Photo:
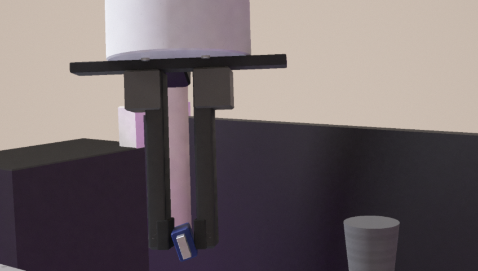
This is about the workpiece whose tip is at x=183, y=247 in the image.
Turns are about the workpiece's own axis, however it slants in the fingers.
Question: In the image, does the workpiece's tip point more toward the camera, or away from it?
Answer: Toward

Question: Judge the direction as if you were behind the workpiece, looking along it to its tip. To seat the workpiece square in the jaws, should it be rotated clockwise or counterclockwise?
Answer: Counterclockwise
